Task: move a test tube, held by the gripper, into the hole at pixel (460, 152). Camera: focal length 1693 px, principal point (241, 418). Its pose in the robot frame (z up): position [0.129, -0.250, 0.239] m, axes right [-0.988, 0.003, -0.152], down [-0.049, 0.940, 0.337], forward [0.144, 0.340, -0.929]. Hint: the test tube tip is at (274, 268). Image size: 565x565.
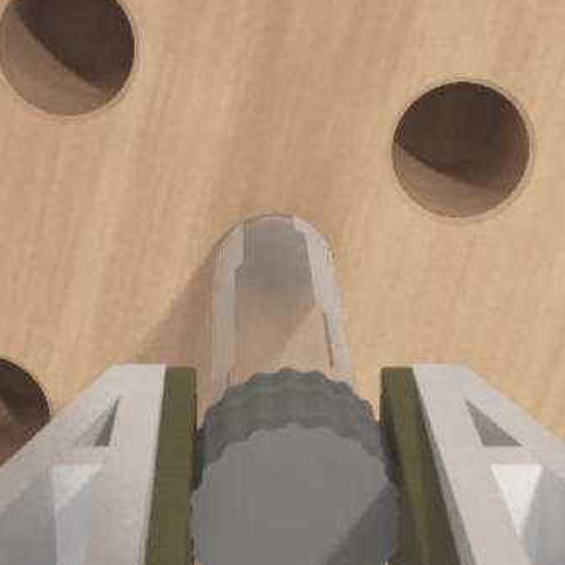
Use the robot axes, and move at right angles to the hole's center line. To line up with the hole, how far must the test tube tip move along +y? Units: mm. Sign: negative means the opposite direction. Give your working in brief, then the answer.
Move right ≈ 17.3 mm, along [-0.99, 0.00, -0.11]
Move toward the bottom of the picture ≈ -11.0 mm, along [0.01, 1.00, -0.03]
y: 17.3 × 0.0 + -11.0 × 1.0 = -11.0 mm
Answer: -11.0
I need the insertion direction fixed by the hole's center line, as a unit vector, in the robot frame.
[0.11, -0.03, -0.99]
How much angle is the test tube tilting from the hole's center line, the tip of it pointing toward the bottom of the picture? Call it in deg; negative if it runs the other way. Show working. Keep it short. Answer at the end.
Tip at (274, 268)
50 mm back along its center line: (292, 497)
If it were straight, that would be at (254, 477)
The difference has a component of 19.3 px toward the bottom of the picture
At about 13.49 px/mm, that's 19.3 / 13.49 = 1.4 mm
Its back end leans asin(1.4 / 50) = 2° that way, so its tip points toward the top of the picture
Answer: -2
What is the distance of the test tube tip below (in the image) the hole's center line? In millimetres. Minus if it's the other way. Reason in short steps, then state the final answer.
Tip at (274, 268), hole at (460, 152)
Gap along the axis ≈ 1.6 mm
Pushed straight in, it lands at (274, 263)
Its miss has a component of 113.4 px toward the bottom of the picture
Scale that way ≈ 10.32 px/mm
Offset = 113.4 / 10.32 = 11.0 mm
Answer: 11.0
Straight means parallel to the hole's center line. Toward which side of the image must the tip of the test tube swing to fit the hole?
Right
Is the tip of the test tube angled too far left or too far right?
Too far left
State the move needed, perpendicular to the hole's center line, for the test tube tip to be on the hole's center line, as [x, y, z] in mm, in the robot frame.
[-17.3, -10.9, -1.5]
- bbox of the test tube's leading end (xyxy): [220, 216, 327, 318]
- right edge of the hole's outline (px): (530, 153)
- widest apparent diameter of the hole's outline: 140 px
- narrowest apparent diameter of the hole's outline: 134 px
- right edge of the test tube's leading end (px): (327, 268)
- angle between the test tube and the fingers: 0°
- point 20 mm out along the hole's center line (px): (479, 205)
